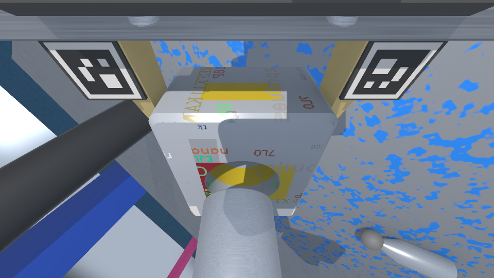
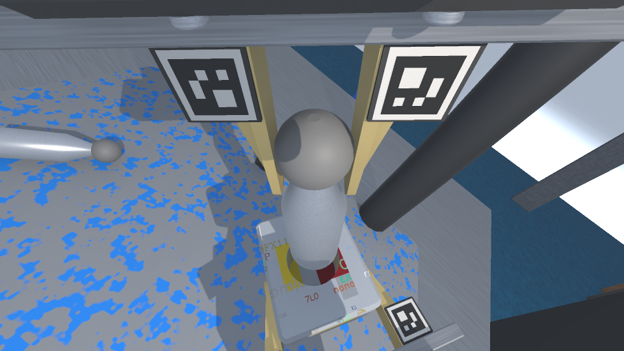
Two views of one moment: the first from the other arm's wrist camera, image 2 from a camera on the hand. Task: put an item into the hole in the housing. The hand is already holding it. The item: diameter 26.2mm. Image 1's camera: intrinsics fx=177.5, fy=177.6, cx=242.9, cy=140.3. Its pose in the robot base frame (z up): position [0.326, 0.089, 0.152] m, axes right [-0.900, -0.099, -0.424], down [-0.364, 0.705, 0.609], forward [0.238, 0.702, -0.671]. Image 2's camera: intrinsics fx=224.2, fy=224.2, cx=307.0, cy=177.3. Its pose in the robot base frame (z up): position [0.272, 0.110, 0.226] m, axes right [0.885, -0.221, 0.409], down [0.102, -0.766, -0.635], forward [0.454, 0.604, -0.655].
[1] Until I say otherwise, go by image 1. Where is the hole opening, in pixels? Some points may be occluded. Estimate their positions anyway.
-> (242,184)
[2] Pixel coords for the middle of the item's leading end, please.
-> (237,204)
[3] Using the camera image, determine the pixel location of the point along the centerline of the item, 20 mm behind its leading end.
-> (237,266)
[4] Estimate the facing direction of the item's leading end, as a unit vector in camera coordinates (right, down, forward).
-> [-0.01, -0.71, 0.71]
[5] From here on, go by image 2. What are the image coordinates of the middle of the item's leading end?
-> (313,245)
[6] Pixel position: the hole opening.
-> (312,257)
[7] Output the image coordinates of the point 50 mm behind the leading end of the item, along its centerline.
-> (313,196)
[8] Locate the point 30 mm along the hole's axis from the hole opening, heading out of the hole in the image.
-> (313,235)
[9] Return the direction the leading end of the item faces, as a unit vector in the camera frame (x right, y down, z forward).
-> [0.02, 0.62, 0.79]
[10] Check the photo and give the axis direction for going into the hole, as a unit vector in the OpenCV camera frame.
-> [0.01, 0.62, 0.79]
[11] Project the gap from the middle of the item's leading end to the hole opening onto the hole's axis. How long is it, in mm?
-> 6.5 mm
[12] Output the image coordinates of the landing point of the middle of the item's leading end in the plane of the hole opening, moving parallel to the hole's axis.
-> (313,250)
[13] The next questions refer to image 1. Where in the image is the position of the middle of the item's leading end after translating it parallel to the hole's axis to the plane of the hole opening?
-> (238,189)
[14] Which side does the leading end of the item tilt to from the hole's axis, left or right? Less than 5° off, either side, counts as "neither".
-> neither
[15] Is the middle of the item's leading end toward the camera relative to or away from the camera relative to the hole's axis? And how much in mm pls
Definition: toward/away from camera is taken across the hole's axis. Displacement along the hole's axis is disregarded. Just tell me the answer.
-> Away, 3.9 mm
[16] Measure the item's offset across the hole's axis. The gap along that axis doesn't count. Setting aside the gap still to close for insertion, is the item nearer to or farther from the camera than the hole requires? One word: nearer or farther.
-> farther
